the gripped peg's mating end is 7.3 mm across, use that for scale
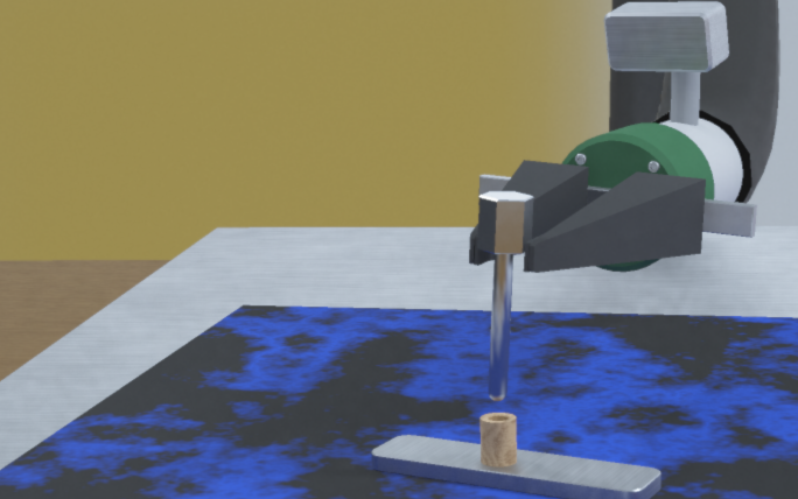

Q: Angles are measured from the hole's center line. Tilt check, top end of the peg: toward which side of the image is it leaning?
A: Right
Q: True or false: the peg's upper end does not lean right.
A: false
